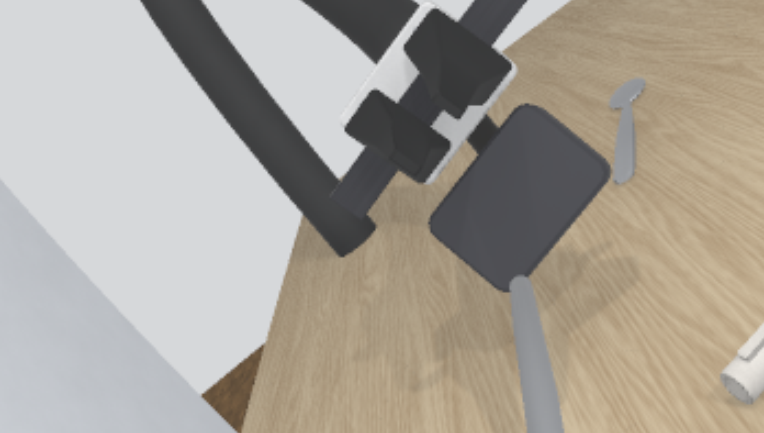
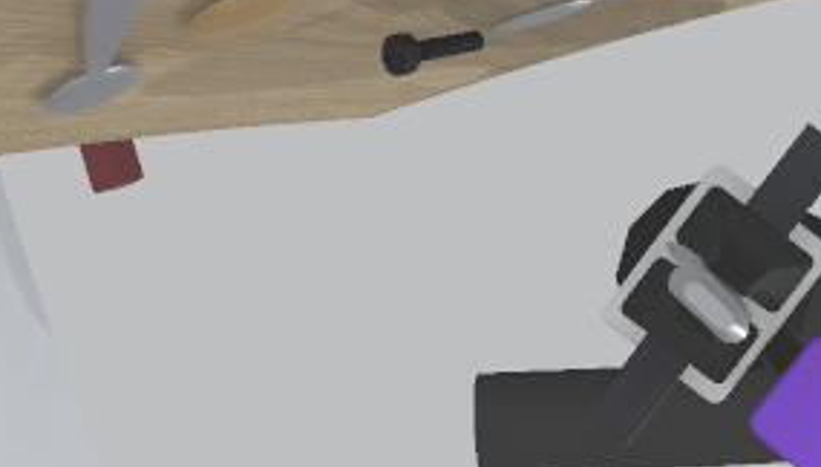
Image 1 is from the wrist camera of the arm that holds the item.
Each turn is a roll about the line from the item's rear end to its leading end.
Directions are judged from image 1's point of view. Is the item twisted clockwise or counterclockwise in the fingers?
counterclockwise
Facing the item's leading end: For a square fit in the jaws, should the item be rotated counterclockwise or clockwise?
counterclockwise
